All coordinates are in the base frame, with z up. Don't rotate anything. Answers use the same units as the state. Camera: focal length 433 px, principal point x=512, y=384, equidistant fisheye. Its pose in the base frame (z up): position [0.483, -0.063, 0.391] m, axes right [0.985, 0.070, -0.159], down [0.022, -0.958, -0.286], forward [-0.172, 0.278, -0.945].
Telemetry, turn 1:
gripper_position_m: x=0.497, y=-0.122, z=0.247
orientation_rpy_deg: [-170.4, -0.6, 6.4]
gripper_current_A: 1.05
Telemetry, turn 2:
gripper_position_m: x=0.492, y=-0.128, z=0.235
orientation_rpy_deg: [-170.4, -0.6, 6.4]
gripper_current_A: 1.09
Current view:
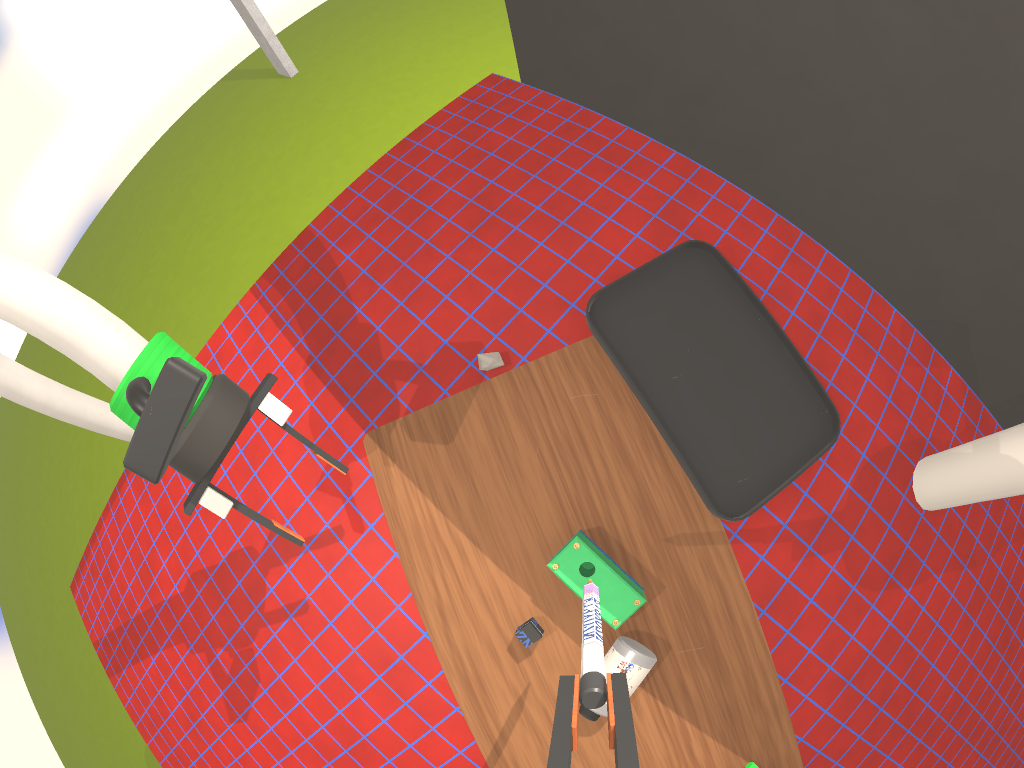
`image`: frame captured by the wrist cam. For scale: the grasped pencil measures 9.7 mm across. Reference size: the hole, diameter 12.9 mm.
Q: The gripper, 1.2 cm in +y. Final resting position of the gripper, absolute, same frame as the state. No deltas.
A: x=0.492, y=-0.116, z=0.235

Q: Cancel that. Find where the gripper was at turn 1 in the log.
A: x=0.497, y=-0.122, z=0.247

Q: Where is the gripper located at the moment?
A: x=0.492, y=-0.128, z=0.235

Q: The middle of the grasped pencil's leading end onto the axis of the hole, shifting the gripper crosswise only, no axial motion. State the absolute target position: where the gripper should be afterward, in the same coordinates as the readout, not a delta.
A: x=0.488, y=-0.135, z=0.234
